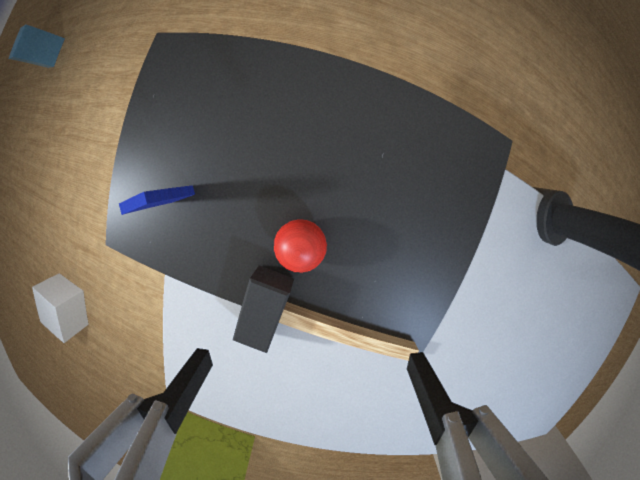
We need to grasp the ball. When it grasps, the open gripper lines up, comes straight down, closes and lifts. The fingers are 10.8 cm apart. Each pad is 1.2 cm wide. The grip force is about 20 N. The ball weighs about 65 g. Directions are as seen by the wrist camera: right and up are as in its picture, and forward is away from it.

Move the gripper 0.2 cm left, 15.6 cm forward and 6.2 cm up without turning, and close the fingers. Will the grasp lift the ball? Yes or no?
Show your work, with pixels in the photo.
Open fingertips: (263, 243) and (361, 242)
Their height above the table: 3.7 cm
Way in: clear.
The fingers overlap it by 2.3 cm from their tips.
Width at the pads: 5.7 cm
Once gripped, the pads press on it about 10° from head-on.
Weight: about 65 g
Center of mass: (300, 245), 0.5 cm horizontally from the middle of where it's gripped
The pads can hold that.
Answer: Yes

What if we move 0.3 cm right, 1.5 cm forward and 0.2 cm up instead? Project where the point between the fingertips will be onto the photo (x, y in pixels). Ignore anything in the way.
(314, 351)

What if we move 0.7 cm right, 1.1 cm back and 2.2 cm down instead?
(321, 409)
